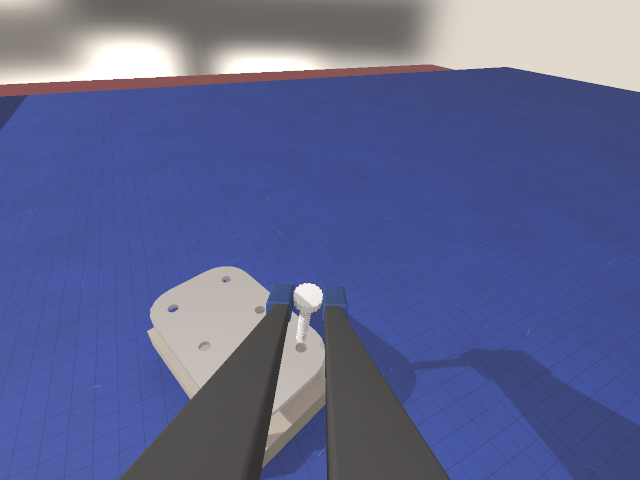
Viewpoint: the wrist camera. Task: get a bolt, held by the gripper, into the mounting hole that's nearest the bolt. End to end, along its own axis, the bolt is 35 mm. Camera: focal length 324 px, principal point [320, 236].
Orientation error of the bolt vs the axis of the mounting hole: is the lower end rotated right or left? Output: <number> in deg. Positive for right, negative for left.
-5
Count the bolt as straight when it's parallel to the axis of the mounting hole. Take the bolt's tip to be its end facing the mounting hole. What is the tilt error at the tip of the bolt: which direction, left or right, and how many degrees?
Left, 5°
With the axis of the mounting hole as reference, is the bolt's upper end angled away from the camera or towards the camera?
Towards
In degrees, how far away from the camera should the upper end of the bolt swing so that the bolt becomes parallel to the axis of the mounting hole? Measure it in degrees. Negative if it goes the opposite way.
9
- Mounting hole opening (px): [301, 347]
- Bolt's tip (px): [301, 338]
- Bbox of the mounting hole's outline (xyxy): [295, 342, 306, 352]
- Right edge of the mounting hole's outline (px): [306, 347]
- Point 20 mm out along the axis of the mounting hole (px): [301, 320]
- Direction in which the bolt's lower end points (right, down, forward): [-0.12, 0.70, 0.70]
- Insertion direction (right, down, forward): [-0.04, 0.81, 0.59]
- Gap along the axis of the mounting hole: 7.3 mm
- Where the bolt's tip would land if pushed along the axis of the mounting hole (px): [301, 347]
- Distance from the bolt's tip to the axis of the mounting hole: 0.1 mm
